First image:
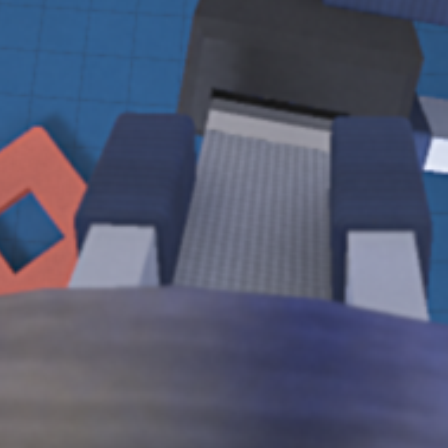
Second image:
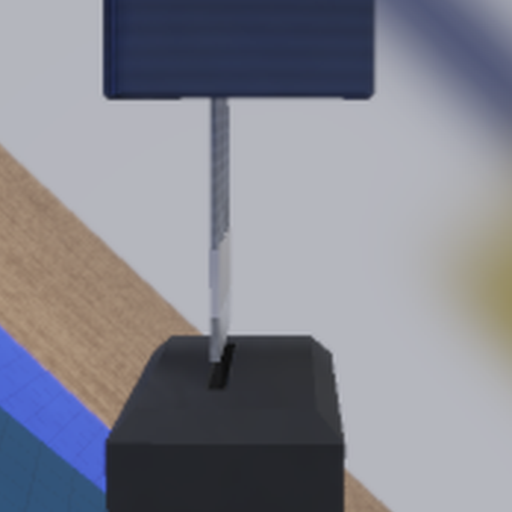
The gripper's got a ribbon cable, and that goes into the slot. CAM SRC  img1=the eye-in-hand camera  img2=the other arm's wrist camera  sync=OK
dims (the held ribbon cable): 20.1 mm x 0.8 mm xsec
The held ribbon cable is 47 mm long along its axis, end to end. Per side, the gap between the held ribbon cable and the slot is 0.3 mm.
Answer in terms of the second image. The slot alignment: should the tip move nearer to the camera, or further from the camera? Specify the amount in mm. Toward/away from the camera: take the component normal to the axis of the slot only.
nearer, 0.1 mm
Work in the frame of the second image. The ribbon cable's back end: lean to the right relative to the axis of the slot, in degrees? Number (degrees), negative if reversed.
0
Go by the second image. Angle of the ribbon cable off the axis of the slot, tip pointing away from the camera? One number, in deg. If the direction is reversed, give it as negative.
0
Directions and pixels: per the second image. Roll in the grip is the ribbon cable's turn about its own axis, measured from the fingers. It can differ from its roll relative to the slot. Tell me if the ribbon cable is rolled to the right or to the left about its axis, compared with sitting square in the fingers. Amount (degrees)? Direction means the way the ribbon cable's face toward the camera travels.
left, 11 degrees
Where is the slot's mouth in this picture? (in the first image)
(280,106)
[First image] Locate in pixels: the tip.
(279,113)
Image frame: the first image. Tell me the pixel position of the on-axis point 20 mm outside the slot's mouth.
(275,170)
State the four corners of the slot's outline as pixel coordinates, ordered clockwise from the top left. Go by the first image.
(213,89), (349,115), (347,123), (211,98)
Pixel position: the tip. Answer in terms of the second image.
(221,339)
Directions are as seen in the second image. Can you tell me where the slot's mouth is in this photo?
(222,362)
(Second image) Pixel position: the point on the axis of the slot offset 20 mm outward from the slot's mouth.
(221,155)
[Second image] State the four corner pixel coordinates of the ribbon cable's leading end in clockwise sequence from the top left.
(223,320), (231,320), (219,362), (210,362)
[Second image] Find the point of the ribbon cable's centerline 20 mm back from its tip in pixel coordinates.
(220,131)
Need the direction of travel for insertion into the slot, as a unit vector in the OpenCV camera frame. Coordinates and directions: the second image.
[0.00, 0.97, 0.25]
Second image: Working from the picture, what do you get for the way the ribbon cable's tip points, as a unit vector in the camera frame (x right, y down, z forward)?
[0.00, 0.97, 0.25]
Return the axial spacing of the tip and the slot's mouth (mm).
2.3 mm
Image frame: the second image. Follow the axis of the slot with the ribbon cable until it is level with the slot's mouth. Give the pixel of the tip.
(222,362)
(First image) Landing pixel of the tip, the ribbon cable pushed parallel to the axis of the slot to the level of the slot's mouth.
(280,107)
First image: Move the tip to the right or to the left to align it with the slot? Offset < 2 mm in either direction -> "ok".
ok
